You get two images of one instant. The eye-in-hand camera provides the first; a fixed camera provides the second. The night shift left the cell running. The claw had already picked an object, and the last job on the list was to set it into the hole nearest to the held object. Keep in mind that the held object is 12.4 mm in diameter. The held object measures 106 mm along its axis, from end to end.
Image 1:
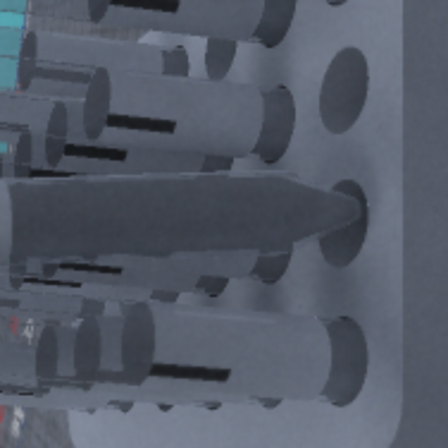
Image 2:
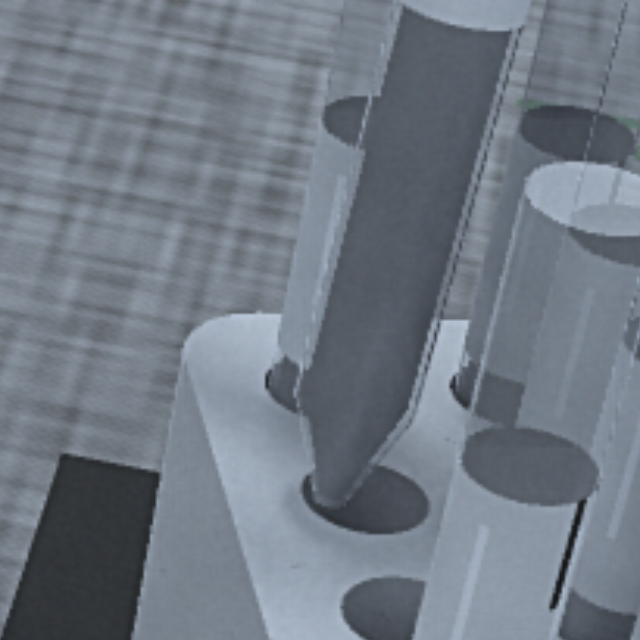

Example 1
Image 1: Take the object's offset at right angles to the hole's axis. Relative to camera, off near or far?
Near

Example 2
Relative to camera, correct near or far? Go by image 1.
Far

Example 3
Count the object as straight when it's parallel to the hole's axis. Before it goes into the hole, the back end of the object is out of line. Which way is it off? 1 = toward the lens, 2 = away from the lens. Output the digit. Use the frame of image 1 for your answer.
2

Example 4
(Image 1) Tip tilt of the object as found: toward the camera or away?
As found, the tip is tilted 3° toward the camera.

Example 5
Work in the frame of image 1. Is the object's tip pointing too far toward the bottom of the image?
No

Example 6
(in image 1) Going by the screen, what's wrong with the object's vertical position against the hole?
It's high

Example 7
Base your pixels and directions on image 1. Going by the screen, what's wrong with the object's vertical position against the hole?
It's high

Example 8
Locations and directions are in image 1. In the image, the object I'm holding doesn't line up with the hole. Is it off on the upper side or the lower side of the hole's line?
upper
